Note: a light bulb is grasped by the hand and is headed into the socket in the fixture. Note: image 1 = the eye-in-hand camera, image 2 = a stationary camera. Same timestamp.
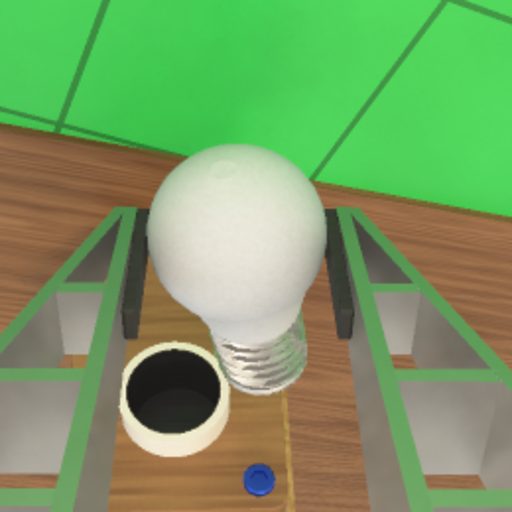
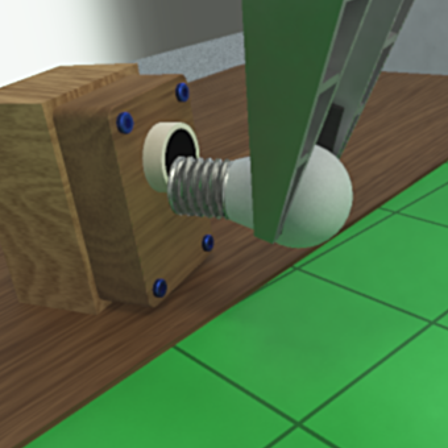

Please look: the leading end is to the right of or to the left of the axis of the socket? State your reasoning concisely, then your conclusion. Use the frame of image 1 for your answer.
Leading end at (263, 359), socket at (173, 390)
Gap along the axis ≈ 8.9 mm
Pushed straight in, it lands at (262, 381)
Its miss has a component of 88.9 px to the right
Scale that way ≈ 5.13 px/mm
Offset = 88.9 / 5.13 = 17.3 mm
=> right

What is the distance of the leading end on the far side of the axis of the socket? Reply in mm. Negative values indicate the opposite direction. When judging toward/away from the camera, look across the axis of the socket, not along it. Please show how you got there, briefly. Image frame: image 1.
Image 1: leading end at (263, 359), socket at (173, 390)
Image 2: leading end at (178, 185), socket at (181, 158)
Let g be the gap along the axis, d the offset away from image 1's camera, and s the offset to the right in image 1
s ≈ 17.3 mm
In image 1 it looks 3.7 mm out along the axis: 0.46 g + 0.88 d - 0.1 s = 3.7
In image 2 it looks -0.7 mm out along the axis: 0.85 g + 0.19 d - 0.49 s = -0.7
Solving: g = 8.8 mm, d = 1.6 mm
=> 1.6

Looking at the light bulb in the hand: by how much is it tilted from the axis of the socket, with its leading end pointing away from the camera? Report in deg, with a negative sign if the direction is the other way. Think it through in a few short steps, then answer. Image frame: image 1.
If it were straight, the light bulb would be seen about 29° from end-on
It's seen about 35° from end-on
Its back end leans 35 - 29 = 6° further from the camera, so its leading end points nearer to the camera
=> -6

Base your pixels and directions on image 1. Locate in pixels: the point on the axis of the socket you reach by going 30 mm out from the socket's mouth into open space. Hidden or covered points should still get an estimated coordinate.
(164, 306)

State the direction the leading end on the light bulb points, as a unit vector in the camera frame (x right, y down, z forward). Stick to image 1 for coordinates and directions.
[0.15, 0.65, 0.75]

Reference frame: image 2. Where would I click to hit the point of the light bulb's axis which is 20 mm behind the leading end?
(245, 191)

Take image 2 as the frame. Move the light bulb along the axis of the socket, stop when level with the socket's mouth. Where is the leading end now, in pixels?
(151, 183)

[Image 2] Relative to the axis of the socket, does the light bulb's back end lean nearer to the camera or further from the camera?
further

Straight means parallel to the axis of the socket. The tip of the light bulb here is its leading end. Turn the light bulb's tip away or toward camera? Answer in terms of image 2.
away
